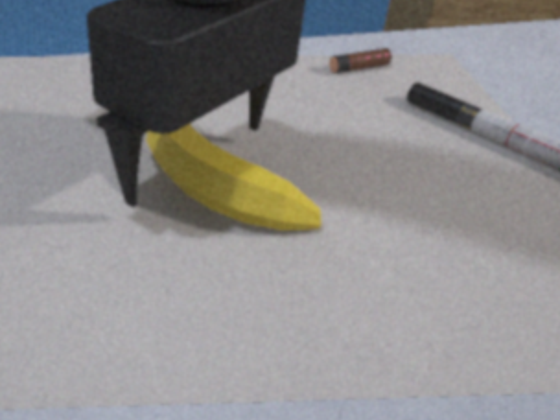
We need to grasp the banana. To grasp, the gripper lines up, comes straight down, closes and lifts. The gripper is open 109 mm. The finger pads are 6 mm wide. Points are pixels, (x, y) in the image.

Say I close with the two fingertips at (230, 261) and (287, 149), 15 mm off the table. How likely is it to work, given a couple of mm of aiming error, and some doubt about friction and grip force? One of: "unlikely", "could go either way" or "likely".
could go either way
